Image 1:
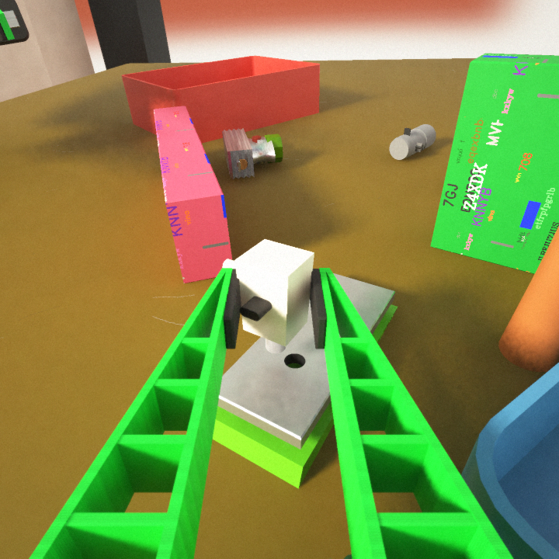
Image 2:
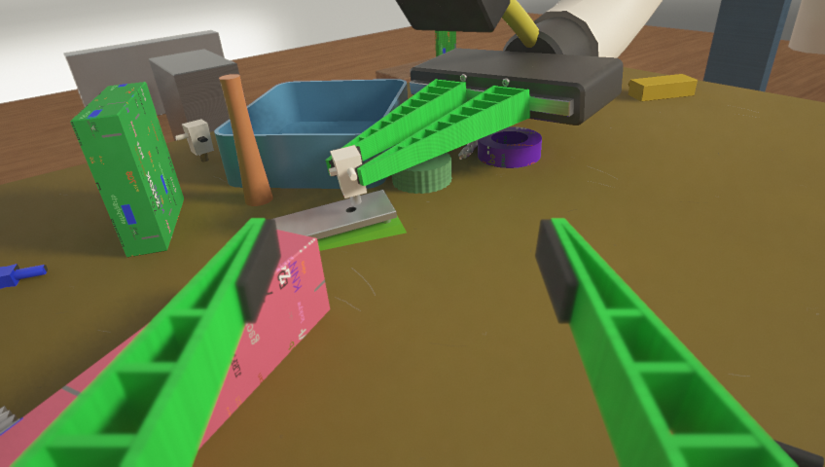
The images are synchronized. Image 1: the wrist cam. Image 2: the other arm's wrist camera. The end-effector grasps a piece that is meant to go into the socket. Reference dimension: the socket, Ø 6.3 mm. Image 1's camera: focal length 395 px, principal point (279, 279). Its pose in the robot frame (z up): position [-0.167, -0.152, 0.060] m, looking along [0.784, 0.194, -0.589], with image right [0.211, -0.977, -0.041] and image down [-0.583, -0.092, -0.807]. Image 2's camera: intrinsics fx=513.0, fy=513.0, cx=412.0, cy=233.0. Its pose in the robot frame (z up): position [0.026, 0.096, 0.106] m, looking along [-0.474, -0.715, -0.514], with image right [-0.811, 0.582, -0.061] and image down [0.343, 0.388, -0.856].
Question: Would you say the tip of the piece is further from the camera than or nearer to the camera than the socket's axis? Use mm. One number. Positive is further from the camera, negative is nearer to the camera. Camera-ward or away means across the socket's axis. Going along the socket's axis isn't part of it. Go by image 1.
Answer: -1
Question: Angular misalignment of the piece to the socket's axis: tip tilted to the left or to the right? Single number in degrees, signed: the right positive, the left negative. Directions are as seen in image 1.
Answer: 0
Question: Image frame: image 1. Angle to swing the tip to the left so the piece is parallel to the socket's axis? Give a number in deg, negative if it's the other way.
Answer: 0
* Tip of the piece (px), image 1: (275, 346)
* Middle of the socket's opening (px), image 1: (294, 360)
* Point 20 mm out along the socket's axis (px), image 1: (296, 306)
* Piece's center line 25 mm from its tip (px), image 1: (275, 272)
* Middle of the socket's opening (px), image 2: (351, 209)
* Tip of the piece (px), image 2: (356, 202)
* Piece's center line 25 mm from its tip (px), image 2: (346, 161)
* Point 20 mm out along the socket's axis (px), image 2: (343, 177)
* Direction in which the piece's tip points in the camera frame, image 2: [0.14, 0.84, 0.53]
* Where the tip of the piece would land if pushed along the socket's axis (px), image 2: (358, 211)
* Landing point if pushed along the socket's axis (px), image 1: (275, 361)
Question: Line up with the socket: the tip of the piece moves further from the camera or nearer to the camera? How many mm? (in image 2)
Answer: Further, 4 mm
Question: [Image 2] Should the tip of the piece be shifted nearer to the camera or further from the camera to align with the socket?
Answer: Further
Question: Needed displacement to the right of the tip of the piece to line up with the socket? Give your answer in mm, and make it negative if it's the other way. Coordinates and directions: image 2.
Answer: -4
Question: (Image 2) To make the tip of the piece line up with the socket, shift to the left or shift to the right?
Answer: Left
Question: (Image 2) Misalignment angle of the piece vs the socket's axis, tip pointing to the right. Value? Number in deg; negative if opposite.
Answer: 0
